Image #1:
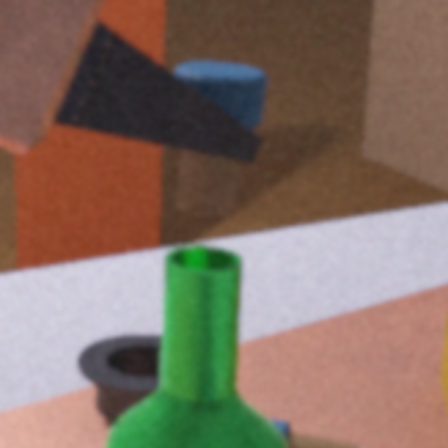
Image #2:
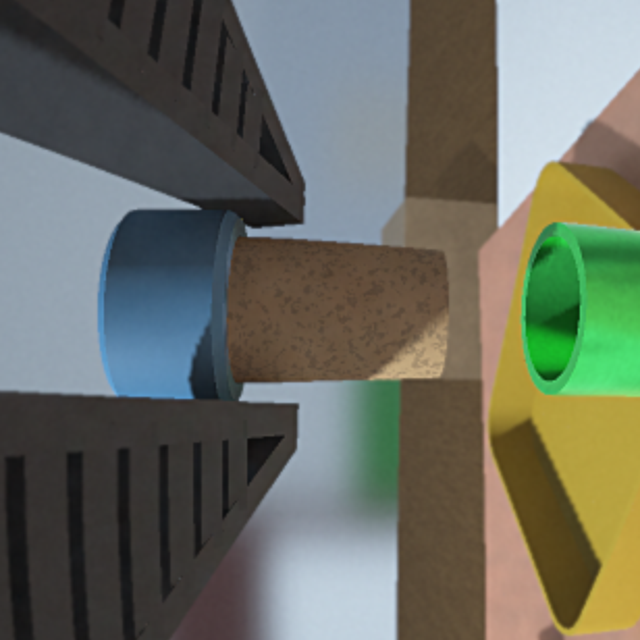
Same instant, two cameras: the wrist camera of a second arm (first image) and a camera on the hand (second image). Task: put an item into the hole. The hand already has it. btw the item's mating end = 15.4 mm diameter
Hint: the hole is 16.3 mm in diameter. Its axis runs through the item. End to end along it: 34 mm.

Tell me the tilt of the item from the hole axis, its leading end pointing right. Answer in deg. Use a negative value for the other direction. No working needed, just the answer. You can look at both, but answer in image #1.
-5

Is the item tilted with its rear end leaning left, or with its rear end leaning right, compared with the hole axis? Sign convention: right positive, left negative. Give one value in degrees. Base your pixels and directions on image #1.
5

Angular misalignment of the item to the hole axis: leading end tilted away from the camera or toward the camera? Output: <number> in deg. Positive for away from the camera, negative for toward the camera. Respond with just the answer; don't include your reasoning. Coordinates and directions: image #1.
-3

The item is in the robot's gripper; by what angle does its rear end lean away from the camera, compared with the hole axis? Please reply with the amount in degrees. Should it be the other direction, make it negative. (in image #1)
3

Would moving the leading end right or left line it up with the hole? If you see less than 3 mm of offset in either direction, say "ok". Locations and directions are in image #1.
ok

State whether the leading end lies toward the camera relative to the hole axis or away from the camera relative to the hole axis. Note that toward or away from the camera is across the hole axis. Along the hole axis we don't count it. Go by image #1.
away

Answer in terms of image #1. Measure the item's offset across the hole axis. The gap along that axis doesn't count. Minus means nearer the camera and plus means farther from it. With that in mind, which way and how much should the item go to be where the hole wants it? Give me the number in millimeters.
-1.2 mm
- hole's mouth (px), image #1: (203, 258)
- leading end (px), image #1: (204, 208)
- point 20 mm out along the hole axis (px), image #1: (206, 180)
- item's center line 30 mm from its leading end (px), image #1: (219, 86)
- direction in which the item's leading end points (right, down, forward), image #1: [-0.06, 0.95, 0.31]
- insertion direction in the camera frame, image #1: [0.03, 0.94, 0.35]
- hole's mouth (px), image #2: (550, 308)
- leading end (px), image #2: (439, 313)
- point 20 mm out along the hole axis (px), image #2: (371, 300)
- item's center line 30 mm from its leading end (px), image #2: (161, 309)
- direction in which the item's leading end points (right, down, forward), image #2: [0.99, 0.02, 0.10]
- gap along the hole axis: 12.5 mm
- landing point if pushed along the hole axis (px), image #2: (548, 318)
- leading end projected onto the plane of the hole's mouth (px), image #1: (203, 256)
